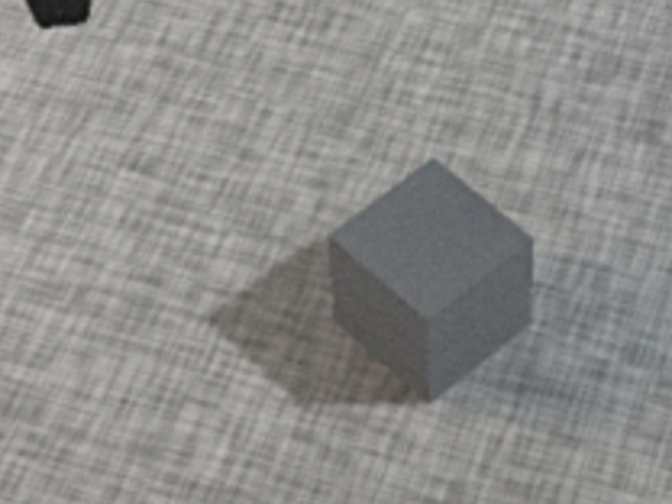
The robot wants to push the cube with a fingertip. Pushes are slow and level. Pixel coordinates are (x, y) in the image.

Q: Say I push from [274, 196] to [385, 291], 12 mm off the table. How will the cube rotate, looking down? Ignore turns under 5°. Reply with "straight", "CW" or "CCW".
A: CCW
